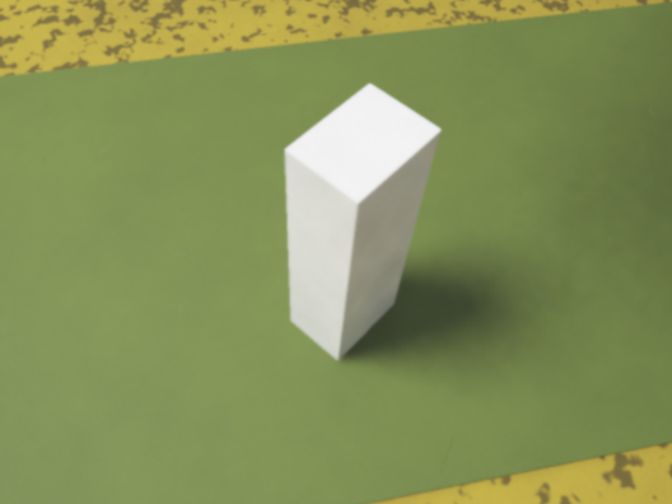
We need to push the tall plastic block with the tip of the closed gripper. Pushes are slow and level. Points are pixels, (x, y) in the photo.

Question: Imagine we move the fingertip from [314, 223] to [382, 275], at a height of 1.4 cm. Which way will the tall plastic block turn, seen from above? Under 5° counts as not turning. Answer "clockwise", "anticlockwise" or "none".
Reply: clockwise
